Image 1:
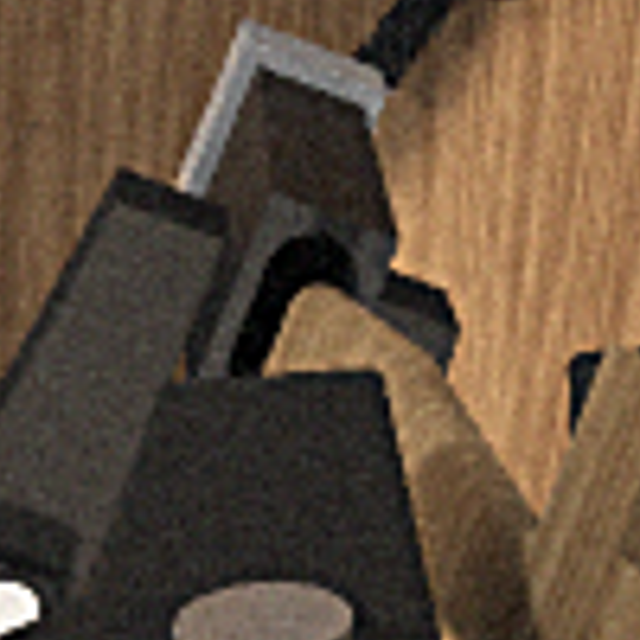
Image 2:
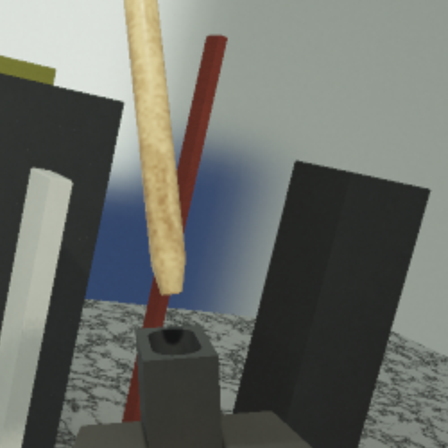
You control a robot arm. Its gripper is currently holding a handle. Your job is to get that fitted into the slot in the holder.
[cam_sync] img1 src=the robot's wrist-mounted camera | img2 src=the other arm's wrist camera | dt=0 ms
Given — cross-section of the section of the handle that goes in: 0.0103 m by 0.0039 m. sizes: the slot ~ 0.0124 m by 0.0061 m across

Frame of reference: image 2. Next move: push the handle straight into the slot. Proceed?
Not yet. Swing the handle's tail end 3° right and 13° toward the camera, pivoting on its leading end. Then push it straight in.
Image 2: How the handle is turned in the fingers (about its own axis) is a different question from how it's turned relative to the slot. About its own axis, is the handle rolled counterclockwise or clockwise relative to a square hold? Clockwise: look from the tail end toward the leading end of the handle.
clockwise
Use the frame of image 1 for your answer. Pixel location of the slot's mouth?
(292, 323)
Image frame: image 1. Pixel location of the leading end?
(294, 360)
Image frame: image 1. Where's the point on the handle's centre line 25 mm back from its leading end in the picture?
(339, 410)
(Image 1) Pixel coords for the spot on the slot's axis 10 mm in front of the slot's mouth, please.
(299, 377)
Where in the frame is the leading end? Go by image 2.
(171, 293)
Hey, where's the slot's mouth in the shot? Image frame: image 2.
(173, 341)
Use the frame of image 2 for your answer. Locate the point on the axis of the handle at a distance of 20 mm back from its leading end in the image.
(154, 134)
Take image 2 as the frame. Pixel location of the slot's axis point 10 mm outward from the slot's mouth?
(169, 262)
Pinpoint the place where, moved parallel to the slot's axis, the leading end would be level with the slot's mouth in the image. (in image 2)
(173, 341)
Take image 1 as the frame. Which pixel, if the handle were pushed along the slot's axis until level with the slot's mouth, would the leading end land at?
(290, 328)
